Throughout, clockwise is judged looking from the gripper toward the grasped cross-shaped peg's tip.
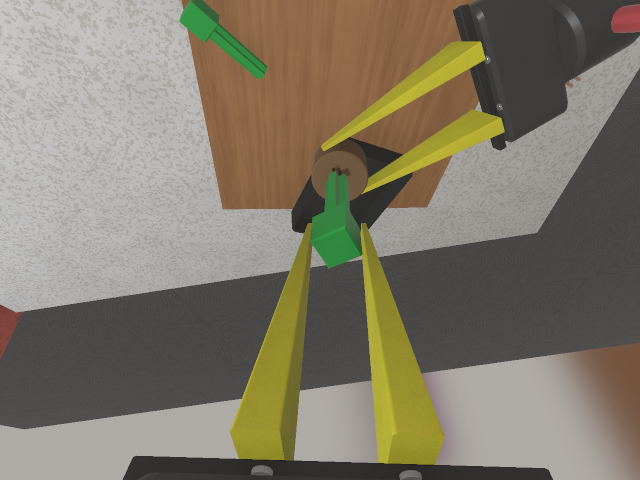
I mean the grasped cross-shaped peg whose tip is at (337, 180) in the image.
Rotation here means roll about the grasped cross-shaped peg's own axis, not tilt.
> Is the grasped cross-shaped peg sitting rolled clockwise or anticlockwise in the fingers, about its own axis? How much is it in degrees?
Anticlockwise, 28°
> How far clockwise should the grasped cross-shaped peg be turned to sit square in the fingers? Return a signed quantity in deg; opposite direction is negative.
+28
